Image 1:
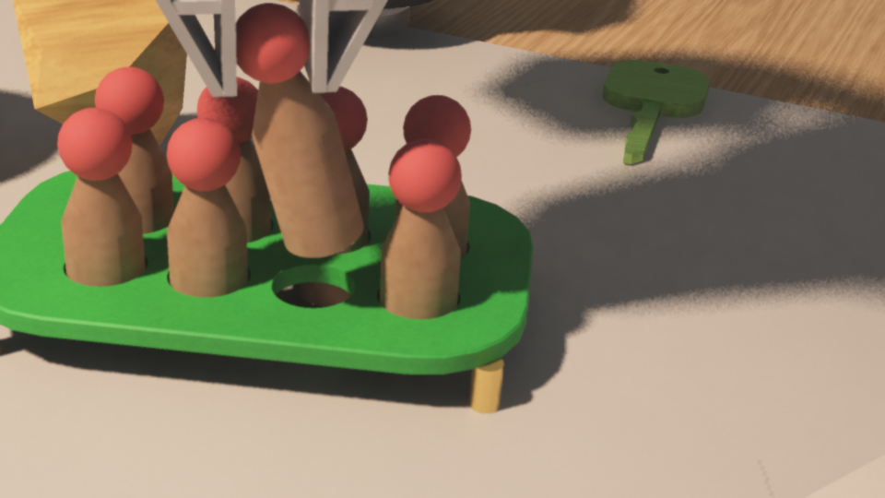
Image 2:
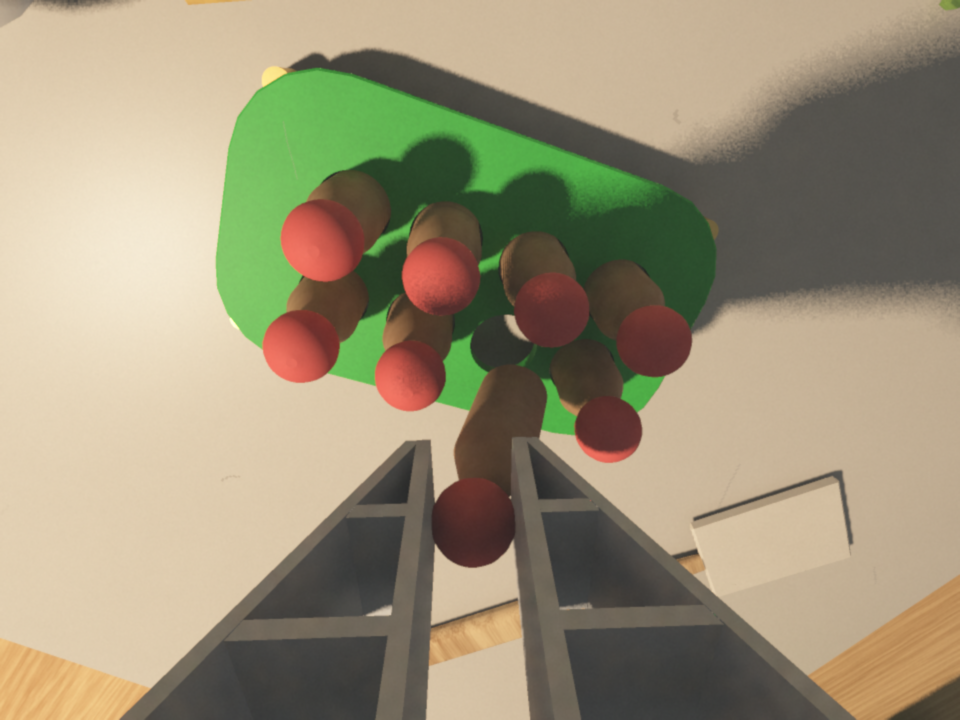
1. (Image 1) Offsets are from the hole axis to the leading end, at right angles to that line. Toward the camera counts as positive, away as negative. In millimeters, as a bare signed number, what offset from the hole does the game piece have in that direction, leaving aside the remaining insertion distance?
4.2

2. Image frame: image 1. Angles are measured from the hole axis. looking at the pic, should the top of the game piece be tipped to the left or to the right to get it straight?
right

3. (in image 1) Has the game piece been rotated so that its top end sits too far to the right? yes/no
no

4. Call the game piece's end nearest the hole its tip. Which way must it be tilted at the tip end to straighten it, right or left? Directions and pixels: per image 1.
left

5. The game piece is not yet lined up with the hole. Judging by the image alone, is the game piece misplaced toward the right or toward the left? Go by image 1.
Toward the right

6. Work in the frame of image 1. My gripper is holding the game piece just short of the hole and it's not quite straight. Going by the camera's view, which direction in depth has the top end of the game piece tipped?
Toward the camera

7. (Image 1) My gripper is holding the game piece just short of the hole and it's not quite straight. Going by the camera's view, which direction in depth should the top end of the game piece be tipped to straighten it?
Away from the camera
